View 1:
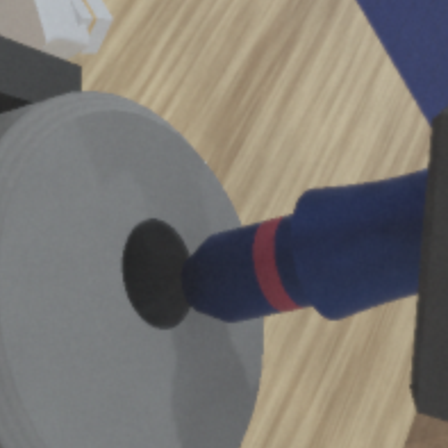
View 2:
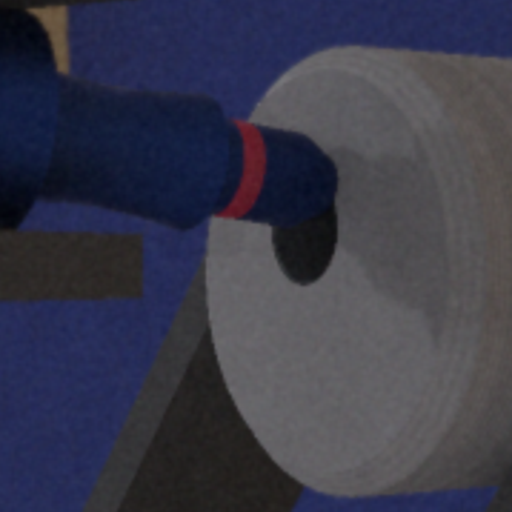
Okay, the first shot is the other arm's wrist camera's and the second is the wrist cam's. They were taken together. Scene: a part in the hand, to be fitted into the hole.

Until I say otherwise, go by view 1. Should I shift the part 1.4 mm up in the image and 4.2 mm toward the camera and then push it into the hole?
No. Swing the part's rear end 3° down in the image and 6° toward the camera, pivoting on its tip. Then make that move, and push it straight in.
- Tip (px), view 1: [197, 284]
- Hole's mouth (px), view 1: [159, 274]
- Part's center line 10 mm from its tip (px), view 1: [299, 260]
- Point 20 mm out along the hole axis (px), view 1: [365, 235]
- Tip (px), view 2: [320, 185]
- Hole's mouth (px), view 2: [303, 229]
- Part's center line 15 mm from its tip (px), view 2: [160, 156]
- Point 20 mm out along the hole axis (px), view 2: [89, 225]
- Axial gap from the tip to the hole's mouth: 0.4 mm
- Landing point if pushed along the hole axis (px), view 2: [324, 185]
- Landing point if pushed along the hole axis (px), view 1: [193, 285]

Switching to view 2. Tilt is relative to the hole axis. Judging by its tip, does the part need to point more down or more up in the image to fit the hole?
up

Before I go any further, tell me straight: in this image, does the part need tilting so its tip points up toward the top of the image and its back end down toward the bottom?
Yes
